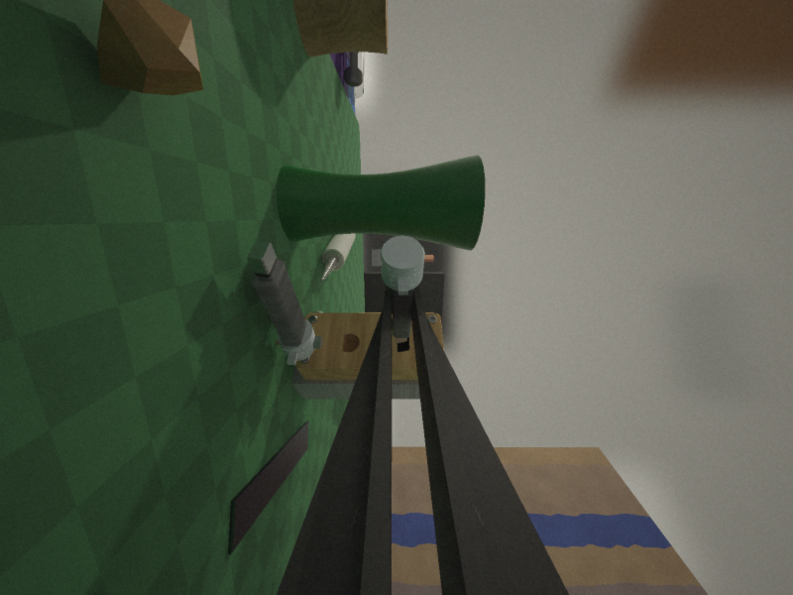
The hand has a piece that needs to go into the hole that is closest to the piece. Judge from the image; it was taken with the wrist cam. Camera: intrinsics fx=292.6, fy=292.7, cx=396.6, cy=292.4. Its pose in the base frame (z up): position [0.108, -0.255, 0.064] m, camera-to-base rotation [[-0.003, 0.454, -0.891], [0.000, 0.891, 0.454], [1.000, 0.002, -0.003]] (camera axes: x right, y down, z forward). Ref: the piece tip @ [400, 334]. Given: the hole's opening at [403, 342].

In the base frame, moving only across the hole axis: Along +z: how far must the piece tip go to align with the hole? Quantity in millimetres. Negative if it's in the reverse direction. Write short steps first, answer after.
Move right ≈ 1.4 mm, along [0.03, 0.01, 1.00]
Move farther from the camera ≈ 0.6 mm, along [-0.89, -0.45, 0.03]
z: 1.4 × 1.0 + 0.6 × 0.03 = 1.4 mm
So: 1.4
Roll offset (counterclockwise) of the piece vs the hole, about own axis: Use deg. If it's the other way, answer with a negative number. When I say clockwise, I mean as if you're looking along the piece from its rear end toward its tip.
1
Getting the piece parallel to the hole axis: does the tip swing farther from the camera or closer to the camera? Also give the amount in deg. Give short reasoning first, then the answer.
If it were straight, the piece would be seen about 28° from end-on
It's seen about 28° from end-on
Its rear end leans 28 - 28 = 0°
So: 0°
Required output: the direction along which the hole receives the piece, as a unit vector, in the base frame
[-0.45, 0.89, 0.00]
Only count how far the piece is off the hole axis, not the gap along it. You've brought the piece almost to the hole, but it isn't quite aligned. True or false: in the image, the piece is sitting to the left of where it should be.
True
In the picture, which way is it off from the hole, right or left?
left
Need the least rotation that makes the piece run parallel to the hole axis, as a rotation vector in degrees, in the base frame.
[0, 0, 0]
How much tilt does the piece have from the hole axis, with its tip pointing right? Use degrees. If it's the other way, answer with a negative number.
0
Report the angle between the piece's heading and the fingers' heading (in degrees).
61°
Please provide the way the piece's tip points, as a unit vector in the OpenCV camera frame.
[0.00, 0.59, 0.80]
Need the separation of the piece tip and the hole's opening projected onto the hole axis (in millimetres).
10.9 mm
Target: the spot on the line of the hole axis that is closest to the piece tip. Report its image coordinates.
[403, 334]
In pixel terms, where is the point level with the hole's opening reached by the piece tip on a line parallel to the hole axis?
[400, 343]
